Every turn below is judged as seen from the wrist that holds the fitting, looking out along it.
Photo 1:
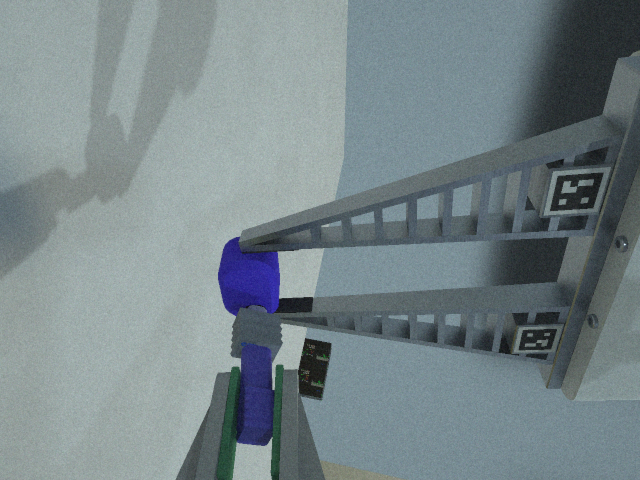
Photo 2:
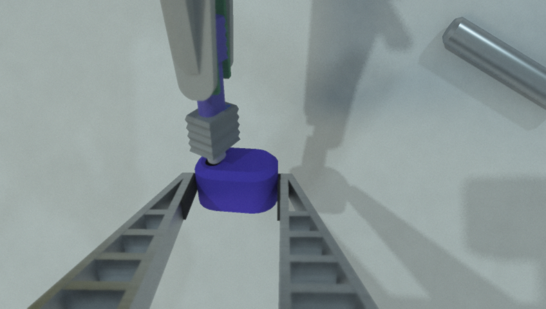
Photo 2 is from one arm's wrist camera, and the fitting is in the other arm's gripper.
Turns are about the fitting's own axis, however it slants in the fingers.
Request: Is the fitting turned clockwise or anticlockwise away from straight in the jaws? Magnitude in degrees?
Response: Clockwise, 24°

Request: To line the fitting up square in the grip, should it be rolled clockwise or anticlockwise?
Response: Anticlockwise
